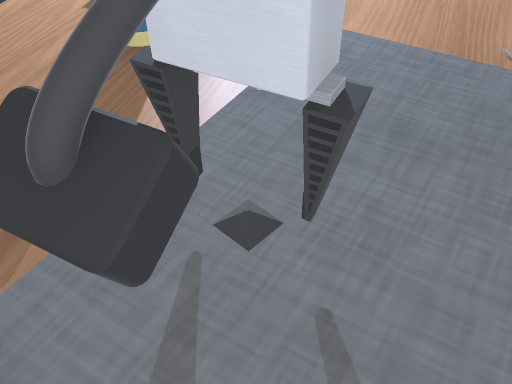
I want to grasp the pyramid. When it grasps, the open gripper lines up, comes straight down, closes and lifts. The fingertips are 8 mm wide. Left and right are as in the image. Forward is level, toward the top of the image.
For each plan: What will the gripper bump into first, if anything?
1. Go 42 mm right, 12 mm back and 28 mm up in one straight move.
Nothing
